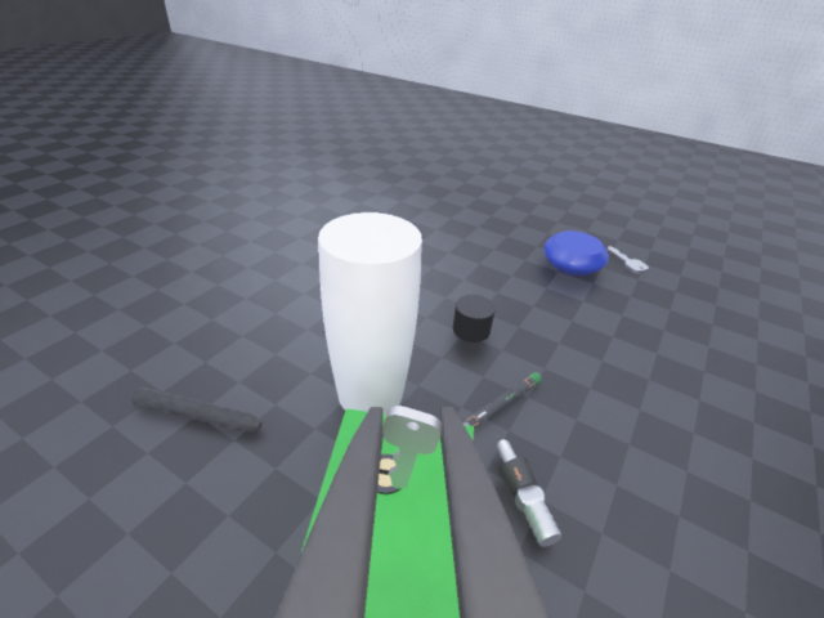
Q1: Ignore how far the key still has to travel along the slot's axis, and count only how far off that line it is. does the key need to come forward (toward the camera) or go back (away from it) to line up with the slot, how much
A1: back, 24 mm

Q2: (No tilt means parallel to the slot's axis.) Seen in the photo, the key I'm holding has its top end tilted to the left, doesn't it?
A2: No

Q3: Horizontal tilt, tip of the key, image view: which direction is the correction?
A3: Right

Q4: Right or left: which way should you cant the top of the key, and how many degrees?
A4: Left, 6 degrees

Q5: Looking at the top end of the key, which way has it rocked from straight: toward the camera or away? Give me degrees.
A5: Toward the camera, 6°

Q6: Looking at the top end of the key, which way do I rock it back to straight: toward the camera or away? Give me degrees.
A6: Away from the camera, 6°

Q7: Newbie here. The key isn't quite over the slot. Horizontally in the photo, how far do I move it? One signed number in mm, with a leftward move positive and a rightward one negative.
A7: +4 mm

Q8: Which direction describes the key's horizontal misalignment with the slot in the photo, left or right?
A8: Right

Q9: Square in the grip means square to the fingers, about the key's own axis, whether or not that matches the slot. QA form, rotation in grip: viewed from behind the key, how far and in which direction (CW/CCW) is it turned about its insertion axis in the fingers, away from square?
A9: 14° CW

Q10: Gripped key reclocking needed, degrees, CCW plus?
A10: +14°
